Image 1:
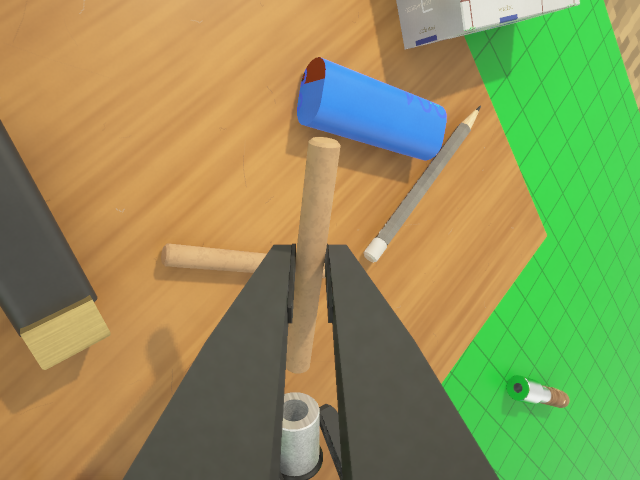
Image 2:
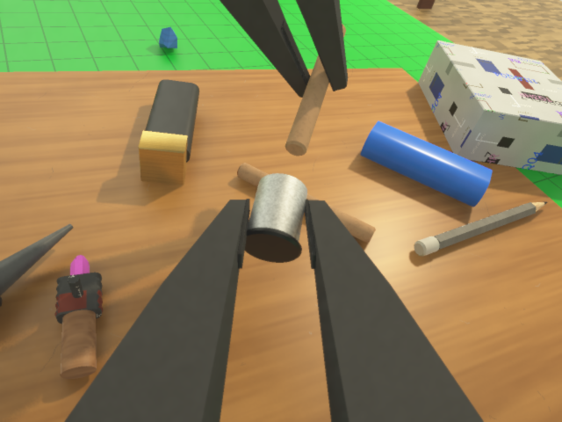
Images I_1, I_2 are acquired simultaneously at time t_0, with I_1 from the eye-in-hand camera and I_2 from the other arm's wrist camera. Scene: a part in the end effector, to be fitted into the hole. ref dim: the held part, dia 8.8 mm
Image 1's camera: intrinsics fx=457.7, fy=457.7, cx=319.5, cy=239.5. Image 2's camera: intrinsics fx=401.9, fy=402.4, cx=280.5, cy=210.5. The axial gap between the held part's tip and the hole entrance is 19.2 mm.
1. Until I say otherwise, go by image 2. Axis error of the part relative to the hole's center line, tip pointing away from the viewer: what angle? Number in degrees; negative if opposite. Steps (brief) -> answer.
Tip at [295, 150]
30 mm back along its center line: [313, 97]
If it were straight, that would be at [306, 98]
The difference has a component of 3.0 px toward the viewer
At about 1.82 px/mm, that's 3.0 / 1.82 = 1.6 mm
Its back end leans asin(1.6 / 30) = 3° that way, so its tip points away from the viewer
Answer: 3
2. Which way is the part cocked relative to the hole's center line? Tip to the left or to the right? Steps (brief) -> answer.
Tip at [295, 150]
30 mm back along its center line: [313, 97]
If it were straight, that would be at [306, 98]
The difference has a component of 6.9 px to the right
At about 2.33 px/mm, that's 6.9 / 2.33 = 3.0 mm
Its back end leans asin(3.0 / 30) = 6° that way, so its tip points to the left
Answer: left
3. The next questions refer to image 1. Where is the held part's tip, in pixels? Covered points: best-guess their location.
[296, 366]
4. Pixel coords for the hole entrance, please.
[294, 410]
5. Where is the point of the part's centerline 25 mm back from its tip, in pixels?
[304, 305]
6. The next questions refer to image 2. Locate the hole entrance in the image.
[283, 188]
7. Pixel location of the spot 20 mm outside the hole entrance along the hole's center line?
[292, 147]
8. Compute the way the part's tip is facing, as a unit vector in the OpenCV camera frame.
[-0.28, 0.83, -0.49]
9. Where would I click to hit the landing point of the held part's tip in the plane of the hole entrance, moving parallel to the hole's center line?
[286, 189]
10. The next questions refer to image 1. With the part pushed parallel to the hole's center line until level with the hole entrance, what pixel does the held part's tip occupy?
[297, 408]
